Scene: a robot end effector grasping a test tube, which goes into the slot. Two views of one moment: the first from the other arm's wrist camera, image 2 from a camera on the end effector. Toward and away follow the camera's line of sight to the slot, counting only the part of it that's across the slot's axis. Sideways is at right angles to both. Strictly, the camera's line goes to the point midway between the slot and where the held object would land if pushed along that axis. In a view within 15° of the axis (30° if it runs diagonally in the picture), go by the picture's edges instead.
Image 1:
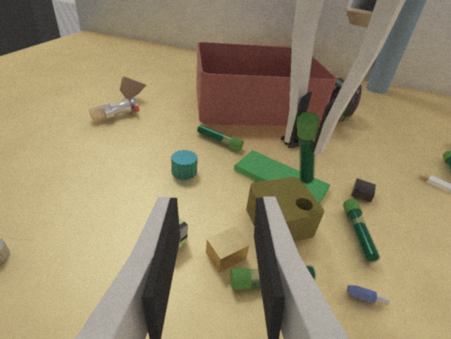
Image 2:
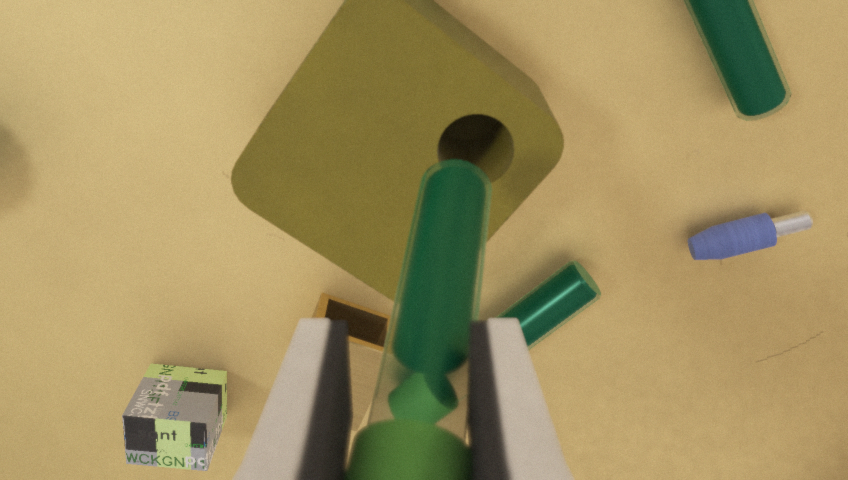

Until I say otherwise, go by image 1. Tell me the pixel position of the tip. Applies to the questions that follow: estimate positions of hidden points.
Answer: (307, 179)
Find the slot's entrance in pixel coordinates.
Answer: (304, 204)
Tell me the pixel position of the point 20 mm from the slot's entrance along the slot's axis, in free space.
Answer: (309, 188)
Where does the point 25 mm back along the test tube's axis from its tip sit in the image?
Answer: (307, 161)
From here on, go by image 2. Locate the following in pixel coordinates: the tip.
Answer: (456, 185)
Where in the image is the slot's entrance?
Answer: (475, 151)
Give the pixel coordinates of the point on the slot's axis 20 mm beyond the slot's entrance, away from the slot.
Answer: (482, 186)
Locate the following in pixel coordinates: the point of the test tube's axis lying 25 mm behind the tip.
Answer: (440, 281)
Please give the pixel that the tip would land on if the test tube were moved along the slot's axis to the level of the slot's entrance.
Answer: (451, 139)
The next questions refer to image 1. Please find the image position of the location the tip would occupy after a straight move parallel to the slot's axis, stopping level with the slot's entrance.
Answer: (300, 200)
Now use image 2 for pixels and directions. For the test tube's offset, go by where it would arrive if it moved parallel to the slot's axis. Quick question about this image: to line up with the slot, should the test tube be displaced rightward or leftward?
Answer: It should be displaced rightward.
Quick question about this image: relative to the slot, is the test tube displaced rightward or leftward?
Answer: It's displaced leftward.
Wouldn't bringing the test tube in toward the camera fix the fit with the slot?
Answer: No
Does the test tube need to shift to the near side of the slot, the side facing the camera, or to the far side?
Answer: far
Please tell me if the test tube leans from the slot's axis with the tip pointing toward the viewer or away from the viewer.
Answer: Toward
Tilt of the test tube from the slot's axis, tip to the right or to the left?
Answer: Right
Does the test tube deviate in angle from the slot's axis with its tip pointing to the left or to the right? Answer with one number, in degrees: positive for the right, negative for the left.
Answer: 10.2
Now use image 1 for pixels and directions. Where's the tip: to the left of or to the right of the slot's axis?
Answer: Left
